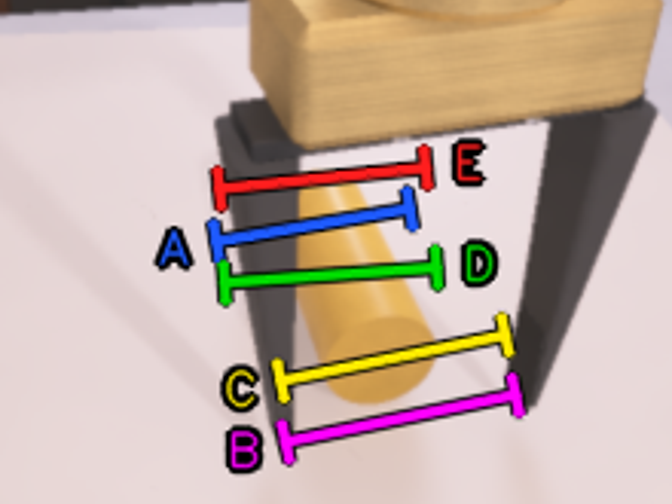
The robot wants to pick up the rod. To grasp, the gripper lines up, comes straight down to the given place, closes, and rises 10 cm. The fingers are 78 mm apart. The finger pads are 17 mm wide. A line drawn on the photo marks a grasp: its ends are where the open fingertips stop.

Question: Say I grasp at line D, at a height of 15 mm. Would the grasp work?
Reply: Yes
